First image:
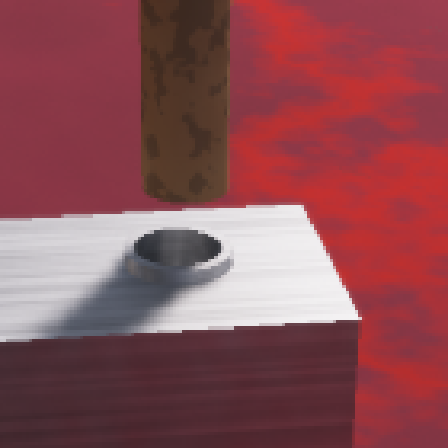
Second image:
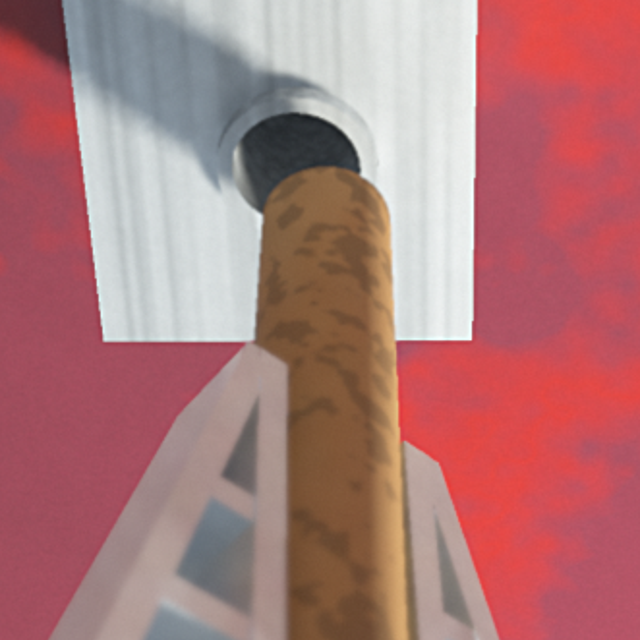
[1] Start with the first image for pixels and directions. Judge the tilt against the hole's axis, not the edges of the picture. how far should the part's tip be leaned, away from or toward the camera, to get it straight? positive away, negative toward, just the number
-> +2.0°
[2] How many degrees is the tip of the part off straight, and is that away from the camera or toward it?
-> 2.0°, toward the camera
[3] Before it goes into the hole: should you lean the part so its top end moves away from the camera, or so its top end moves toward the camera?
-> toward
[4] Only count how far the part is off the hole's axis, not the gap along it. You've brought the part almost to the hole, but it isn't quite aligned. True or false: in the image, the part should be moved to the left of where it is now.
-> True
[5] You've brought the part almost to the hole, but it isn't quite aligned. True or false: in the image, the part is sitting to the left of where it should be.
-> False
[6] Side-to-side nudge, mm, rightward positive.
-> -0.9 mm
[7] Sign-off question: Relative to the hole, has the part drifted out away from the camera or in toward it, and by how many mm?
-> Out away from the camera, 2.8 mm
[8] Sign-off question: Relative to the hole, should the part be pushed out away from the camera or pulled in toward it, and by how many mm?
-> In toward the camera, 2.8 mm
